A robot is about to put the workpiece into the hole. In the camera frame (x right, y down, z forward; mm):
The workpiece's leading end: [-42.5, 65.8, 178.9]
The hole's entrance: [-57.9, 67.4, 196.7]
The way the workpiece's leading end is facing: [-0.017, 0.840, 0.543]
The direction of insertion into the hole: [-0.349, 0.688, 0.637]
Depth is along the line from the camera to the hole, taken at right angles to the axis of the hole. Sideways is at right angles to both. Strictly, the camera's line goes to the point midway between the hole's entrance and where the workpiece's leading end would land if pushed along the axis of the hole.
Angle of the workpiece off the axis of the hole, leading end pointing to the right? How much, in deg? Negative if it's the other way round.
21
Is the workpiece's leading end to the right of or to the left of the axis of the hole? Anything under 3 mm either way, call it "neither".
Right
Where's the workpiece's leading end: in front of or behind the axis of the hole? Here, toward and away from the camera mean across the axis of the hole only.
In front
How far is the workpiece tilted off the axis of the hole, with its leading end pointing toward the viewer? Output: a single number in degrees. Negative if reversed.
7
